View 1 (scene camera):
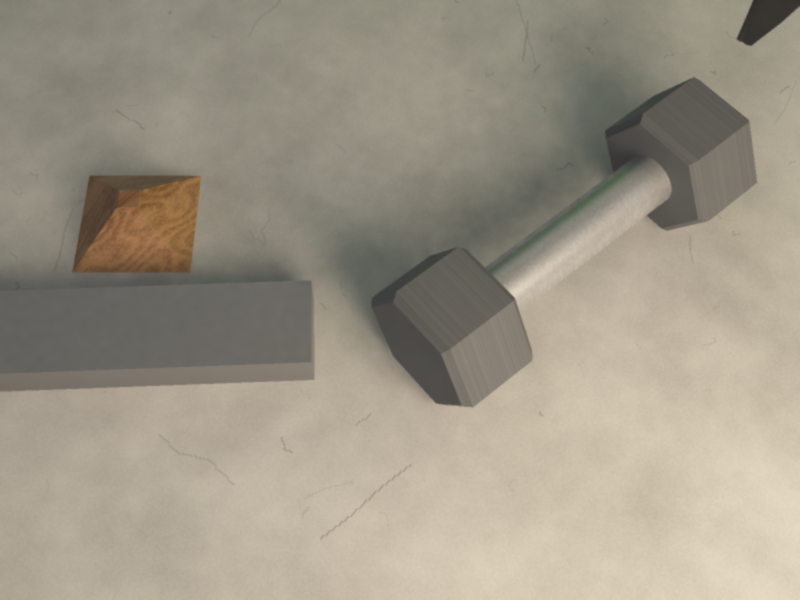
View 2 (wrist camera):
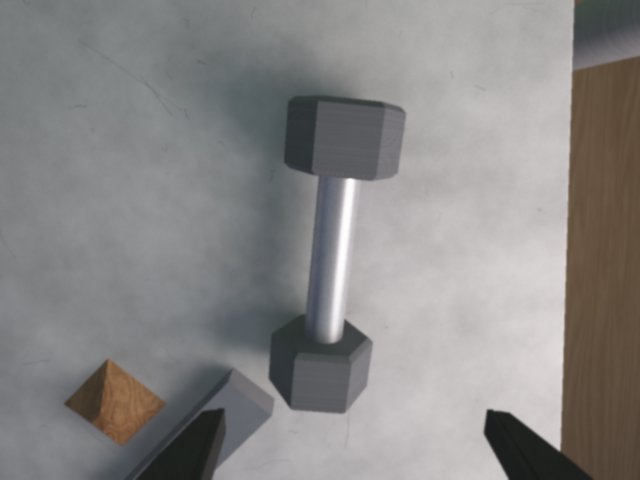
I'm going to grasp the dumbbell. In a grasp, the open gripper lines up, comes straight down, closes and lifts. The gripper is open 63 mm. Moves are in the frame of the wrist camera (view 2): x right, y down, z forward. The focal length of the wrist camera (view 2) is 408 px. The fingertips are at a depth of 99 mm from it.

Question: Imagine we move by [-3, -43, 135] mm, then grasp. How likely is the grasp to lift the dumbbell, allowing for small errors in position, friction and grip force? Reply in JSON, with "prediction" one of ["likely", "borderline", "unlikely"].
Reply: {"prediction": "borderline"}
